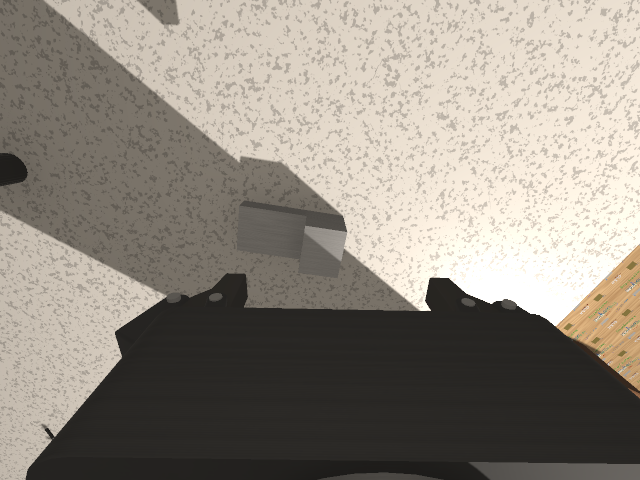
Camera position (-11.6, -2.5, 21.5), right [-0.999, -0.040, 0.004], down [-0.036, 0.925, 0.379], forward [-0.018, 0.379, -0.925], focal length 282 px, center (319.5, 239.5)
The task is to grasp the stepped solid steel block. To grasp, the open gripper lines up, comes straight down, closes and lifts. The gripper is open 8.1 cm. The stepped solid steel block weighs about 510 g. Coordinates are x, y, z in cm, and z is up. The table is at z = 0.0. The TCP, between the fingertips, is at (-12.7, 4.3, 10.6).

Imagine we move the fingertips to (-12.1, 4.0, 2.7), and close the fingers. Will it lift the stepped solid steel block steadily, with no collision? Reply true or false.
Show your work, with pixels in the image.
Open fingertips: (266, 222) and (381, 225)
Their height above the table: 2.7 cm
Way in: clear.
The fingers overlap it by 1.0 cm from their tips.
Width at the pads: 2.9 cm
Once gripped, the pads press on it head-on.
Weight: about 510 g
Center of mass: (300, 237), 2.2 cm horizontally from the middle of where it's gripped
The pads can hold that.
Answer: true

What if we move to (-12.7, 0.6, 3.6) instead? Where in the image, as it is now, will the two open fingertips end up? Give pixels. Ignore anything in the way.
(269, 176) and (398, 180)

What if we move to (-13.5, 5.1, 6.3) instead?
(278, 259) and (412, 262)
